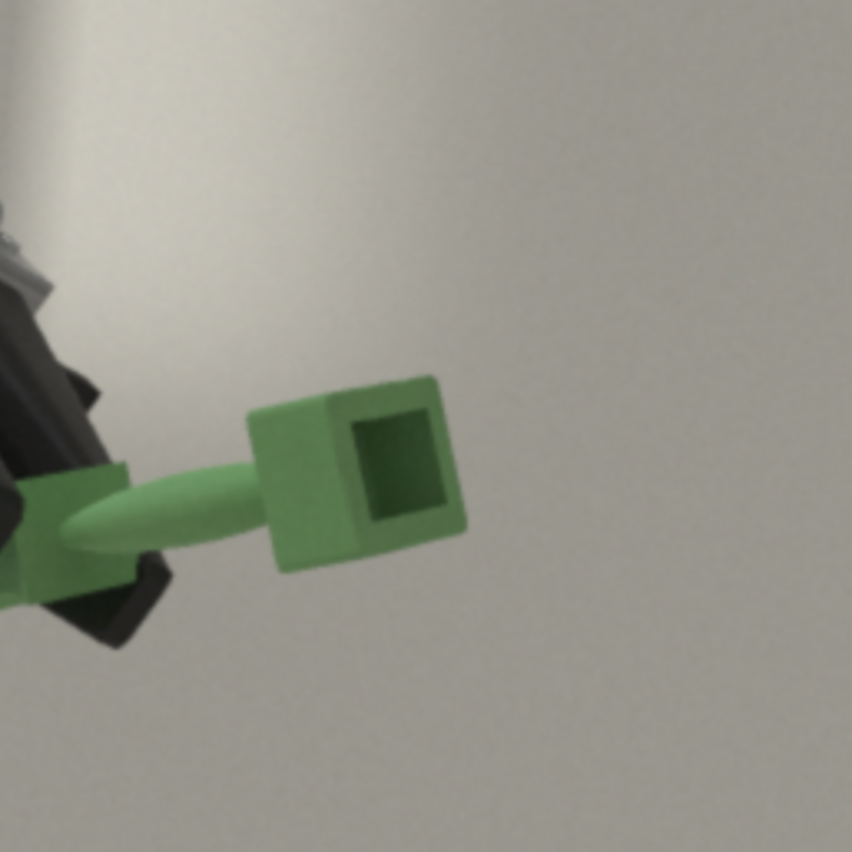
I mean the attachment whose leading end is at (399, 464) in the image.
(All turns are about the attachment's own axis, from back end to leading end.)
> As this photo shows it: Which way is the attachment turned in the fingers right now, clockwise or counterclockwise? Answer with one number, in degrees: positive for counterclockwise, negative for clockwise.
27
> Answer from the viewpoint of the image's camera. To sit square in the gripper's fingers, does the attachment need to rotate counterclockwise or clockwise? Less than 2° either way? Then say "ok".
Clockwise
